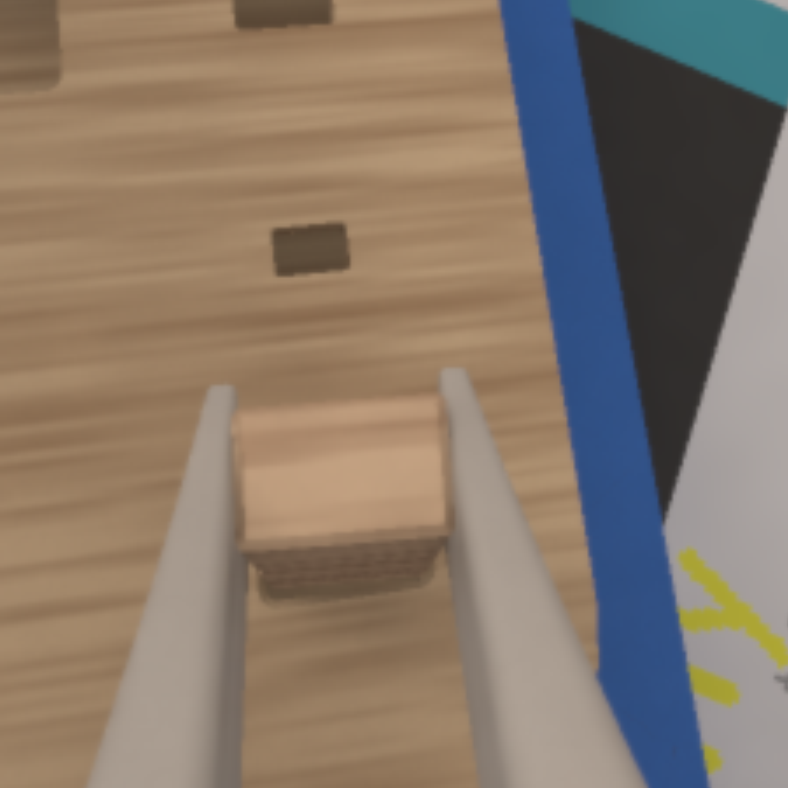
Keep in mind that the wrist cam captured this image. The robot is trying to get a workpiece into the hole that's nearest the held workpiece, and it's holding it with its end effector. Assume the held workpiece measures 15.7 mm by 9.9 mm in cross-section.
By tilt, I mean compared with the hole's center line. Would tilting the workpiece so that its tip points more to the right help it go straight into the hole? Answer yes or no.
no
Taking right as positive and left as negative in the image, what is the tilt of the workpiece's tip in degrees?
7.5°
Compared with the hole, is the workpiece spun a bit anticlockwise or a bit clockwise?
clockwise
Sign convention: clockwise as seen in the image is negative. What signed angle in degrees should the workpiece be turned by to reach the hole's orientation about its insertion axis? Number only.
3.6
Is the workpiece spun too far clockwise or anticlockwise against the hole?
clockwise
